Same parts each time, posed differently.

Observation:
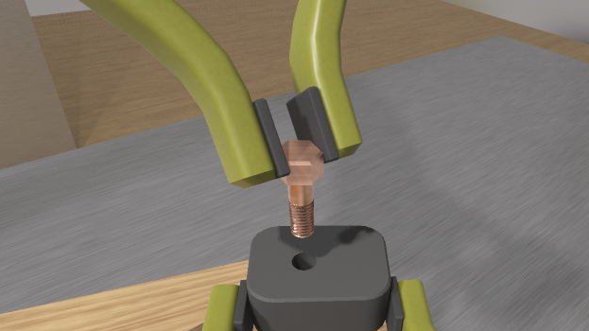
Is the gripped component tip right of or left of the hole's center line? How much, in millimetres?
0 mm
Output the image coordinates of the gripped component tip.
(302, 230)
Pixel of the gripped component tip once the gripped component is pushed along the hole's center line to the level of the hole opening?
(304, 261)

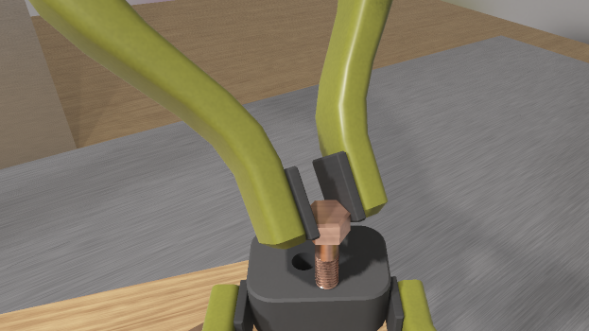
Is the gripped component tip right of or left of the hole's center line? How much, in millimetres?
right, 6 mm
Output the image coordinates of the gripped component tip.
(327, 281)
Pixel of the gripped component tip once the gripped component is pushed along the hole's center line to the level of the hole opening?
(327, 281)

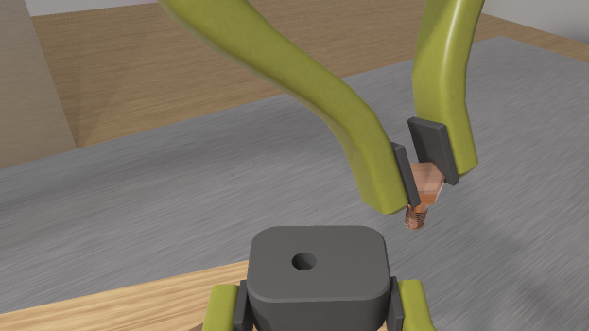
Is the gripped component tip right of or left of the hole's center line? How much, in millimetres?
right, 30 mm
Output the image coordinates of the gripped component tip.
(414, 221)
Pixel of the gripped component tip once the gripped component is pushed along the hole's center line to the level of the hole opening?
(413, 225)

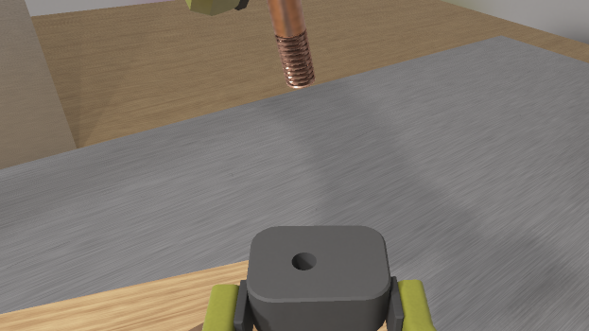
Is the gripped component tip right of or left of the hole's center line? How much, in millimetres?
right, 1 mm
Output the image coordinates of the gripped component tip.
(300, 80)
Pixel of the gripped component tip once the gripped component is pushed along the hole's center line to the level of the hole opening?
(308, 258)

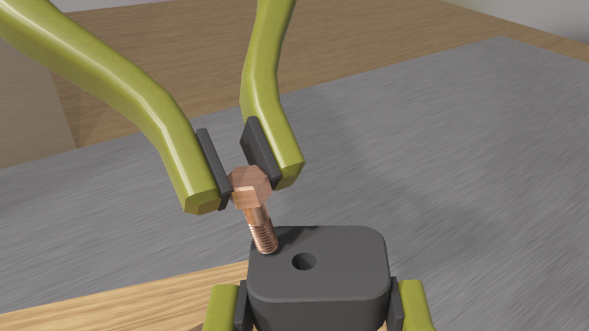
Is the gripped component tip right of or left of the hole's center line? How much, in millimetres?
left, 9 mm
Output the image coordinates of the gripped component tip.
(267, 246)
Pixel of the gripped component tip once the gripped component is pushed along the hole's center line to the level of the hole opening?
(268, 251)

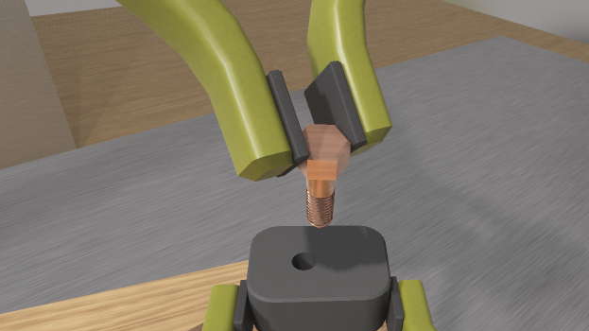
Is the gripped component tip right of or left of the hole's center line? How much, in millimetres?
right, 4 mm
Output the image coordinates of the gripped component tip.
(319, 217)
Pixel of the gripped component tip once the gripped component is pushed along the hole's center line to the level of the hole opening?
(320, 283)

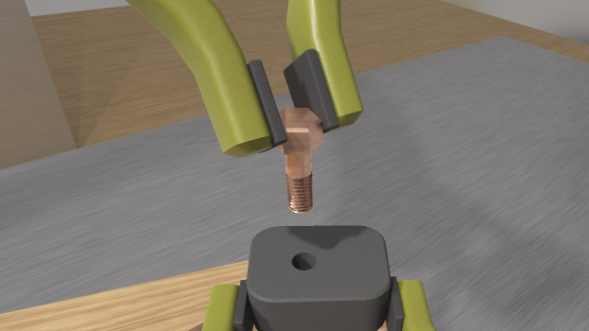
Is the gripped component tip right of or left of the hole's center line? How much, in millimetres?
0 mm
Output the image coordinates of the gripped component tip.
(300, 206)
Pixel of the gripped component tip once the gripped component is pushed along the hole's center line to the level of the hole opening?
(303, 261)

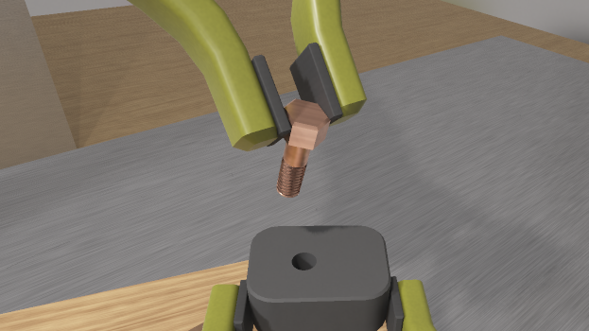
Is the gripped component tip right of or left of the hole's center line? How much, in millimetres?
left, 3 mm
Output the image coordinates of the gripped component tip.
(287, 189)
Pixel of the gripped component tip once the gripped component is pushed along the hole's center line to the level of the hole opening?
(291, 243)
